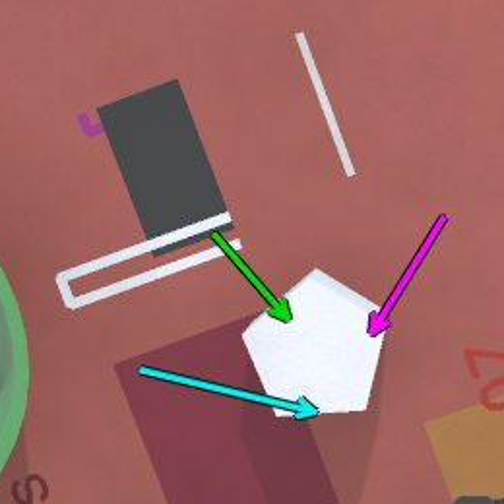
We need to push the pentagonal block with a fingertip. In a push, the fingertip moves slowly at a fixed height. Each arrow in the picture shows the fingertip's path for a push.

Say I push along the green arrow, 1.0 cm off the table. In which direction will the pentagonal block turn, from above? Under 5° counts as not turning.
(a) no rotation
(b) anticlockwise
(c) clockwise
a
